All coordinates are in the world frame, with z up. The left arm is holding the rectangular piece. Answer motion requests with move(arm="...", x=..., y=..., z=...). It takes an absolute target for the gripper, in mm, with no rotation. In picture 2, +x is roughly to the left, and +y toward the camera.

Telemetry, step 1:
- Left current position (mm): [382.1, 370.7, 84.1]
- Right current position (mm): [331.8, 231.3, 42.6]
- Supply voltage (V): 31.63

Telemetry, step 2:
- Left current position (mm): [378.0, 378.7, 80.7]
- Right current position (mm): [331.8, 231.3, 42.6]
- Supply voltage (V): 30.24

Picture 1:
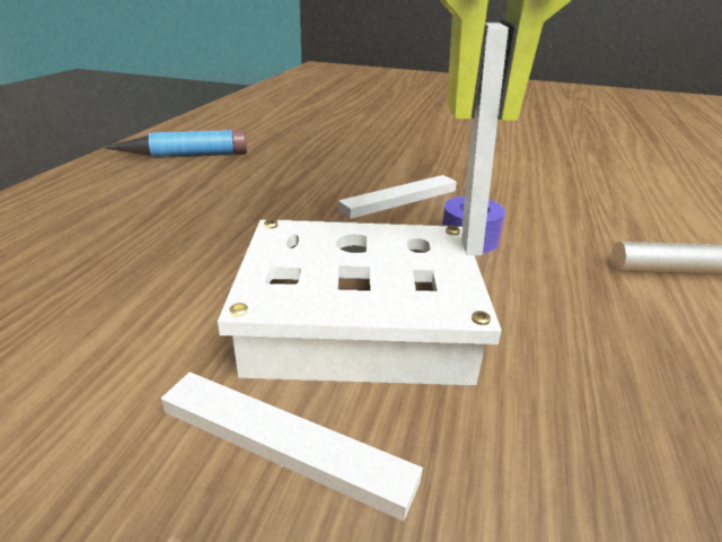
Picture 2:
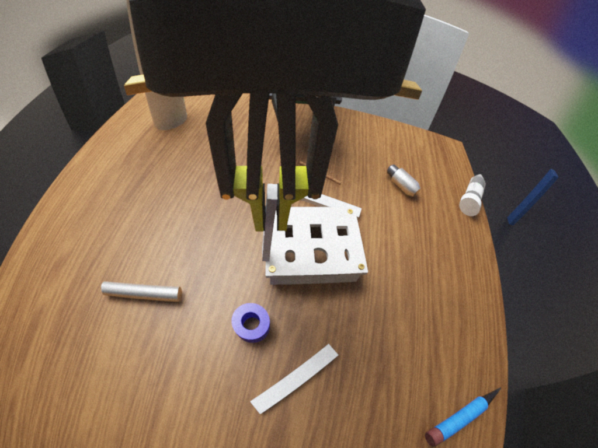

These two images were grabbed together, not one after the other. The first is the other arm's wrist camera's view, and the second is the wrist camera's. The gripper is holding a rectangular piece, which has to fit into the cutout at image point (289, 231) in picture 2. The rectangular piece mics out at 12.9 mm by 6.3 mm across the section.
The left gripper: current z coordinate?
80.7 mm
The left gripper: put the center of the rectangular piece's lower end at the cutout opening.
move(arm="left", x=355.0, y=354.7, z=80.2)
